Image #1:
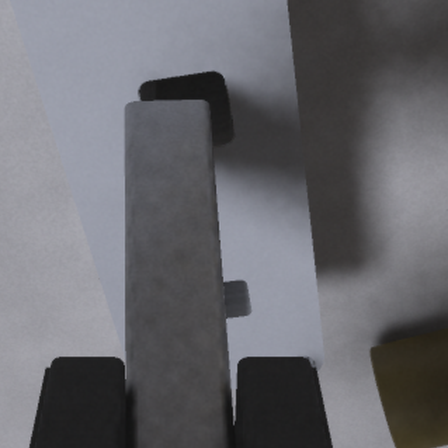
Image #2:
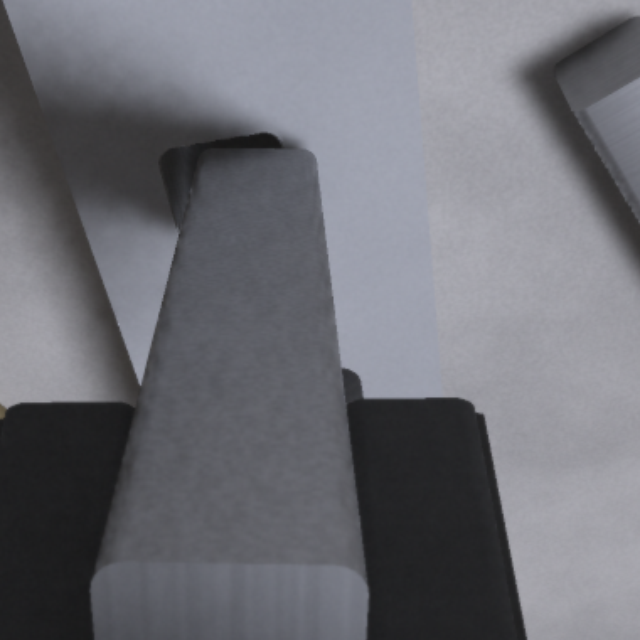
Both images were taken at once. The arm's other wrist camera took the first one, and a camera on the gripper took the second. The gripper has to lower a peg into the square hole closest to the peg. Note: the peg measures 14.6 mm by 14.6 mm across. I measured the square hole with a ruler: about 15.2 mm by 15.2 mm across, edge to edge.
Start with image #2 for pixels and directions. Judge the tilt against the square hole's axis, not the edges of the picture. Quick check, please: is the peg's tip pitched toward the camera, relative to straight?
No
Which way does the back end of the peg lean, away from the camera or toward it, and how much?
Toward the camera, 17 degrees.
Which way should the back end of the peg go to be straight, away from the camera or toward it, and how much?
Away from the camera, 17 degrees.
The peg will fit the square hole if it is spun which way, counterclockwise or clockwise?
counterclockwise
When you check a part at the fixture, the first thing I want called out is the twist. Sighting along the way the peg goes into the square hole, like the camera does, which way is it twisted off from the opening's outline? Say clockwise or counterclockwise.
clockwise
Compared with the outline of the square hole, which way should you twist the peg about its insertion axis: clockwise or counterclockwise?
Twist it counterclockwise.
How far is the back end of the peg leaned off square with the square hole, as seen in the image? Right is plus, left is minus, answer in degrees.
-2°
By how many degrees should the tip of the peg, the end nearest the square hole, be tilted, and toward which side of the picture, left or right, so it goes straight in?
2° to the left
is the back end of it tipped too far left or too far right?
left
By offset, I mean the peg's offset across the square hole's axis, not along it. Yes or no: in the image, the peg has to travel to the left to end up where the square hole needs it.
Yes
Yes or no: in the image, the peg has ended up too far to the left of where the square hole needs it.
No
